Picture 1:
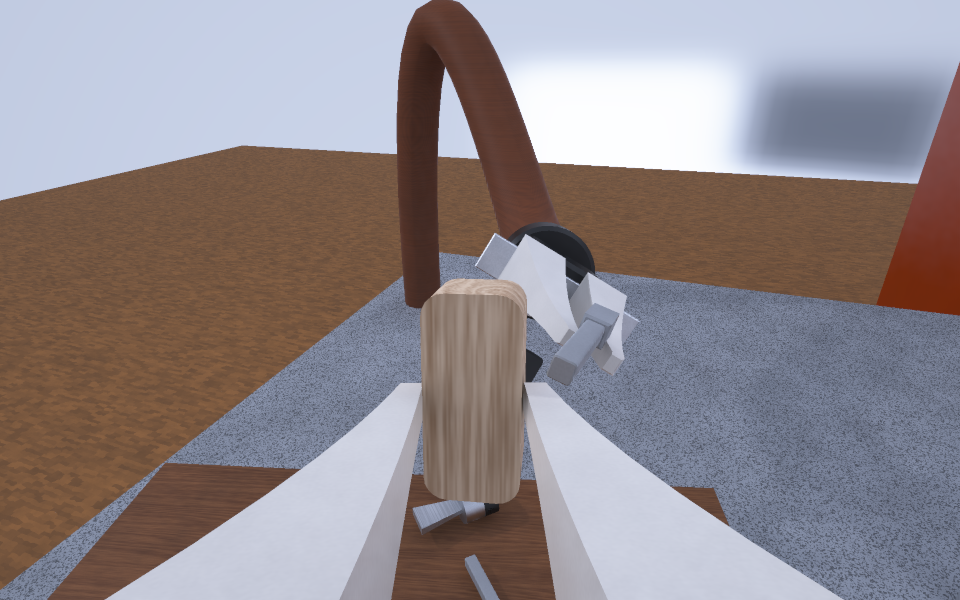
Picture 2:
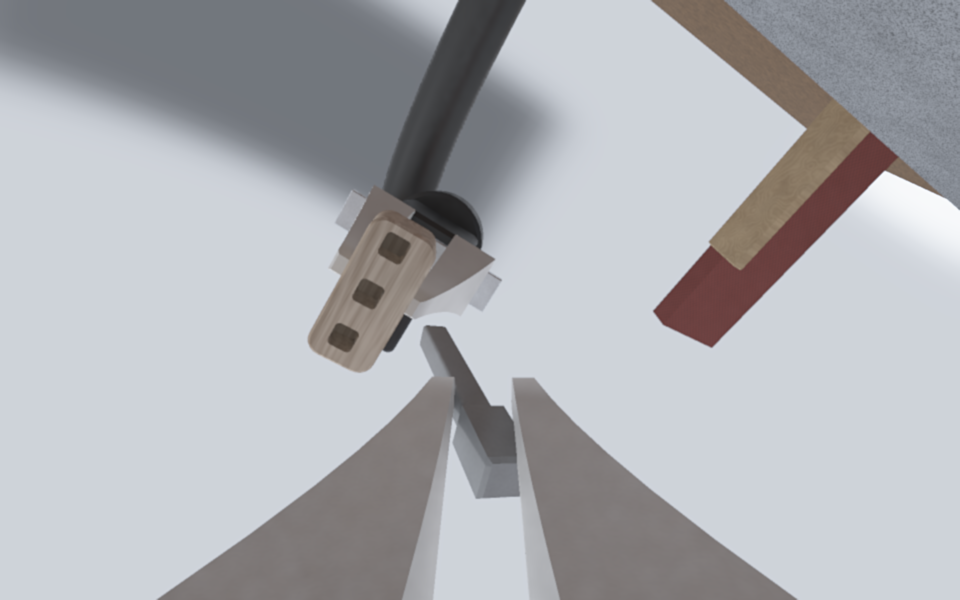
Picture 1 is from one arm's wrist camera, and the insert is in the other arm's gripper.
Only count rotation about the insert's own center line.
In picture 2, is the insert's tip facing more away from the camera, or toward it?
Away

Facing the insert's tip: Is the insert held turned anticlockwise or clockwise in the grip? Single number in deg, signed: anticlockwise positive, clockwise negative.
14

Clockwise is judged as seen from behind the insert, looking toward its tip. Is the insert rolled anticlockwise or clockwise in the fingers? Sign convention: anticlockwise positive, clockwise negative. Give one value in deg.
-14
